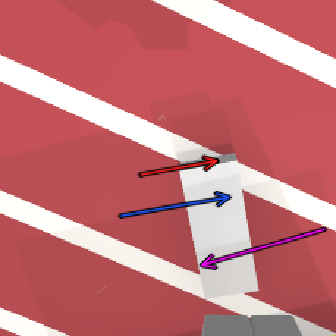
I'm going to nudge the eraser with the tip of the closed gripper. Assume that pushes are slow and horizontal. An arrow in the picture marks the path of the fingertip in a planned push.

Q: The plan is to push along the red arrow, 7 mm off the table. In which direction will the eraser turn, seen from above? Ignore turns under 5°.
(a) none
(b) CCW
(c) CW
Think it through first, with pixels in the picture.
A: The push goes from [140, 174] to [216, 161].
In the picture, it goes mostly right.
The center of mass is at [219, 227].
The push's line passes above the center of mass.
Pushing right, above the center of mass, turns it clockwise.
Answer: c
